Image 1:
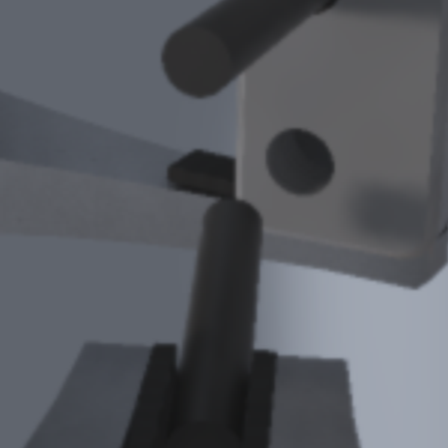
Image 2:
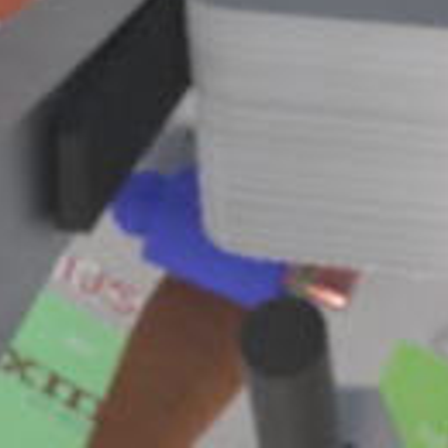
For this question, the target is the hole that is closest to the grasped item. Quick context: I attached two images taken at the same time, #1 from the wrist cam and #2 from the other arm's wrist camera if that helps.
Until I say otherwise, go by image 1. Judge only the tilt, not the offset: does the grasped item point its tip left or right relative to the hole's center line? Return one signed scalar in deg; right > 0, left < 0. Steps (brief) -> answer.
Tip at (232, 225)
30 mm back along its center line: (213, 384)
If it were straight, that would be at (111, 353)
The difference has a component of 98.2 px right
At about 10.59 px/mm, that's 98.2 / 10.59 = 9.3 mm
Its tail end leans asin(9.3 / 30) = 18° that way, so its tip points left
Answer: -18
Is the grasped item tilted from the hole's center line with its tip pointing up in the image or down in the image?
Up
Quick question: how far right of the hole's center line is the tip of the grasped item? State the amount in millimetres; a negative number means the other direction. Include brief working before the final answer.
Tip at (232, 225), hole at (299, 162)
Gap along the axis ≈ 9.5 mm
Pushed straight in, it lands at (262, 193)
Its miss has a component of 35.3 px left
Scale that way ≈ 8.65 px/mm
Offset = 35.3 / 8.65 = 4.1 mm
Answer: -4.1
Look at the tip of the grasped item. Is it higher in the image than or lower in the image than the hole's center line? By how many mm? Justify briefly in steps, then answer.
Tip at (232, 225), hole at (299, 162)
Gap along the axis ≈ 9.5 mm
Pushed straight in, it lands at (262, 193)
Its miss has a component of 37.4 px down in the image
Scale that way ≈ 8.25 px/mm
Offset = 37.4 / 8.25 = 4.5 mm
Answer: Lower, 4.5 mm
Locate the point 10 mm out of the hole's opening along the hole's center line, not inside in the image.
(268, 195)
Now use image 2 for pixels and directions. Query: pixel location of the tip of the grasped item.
(283, 335)
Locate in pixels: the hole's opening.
(351, 202)
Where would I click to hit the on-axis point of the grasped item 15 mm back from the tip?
(298, 429)
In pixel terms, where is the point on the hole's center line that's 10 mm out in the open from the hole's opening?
(355, 307)
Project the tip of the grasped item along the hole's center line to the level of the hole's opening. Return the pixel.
(277, 234)
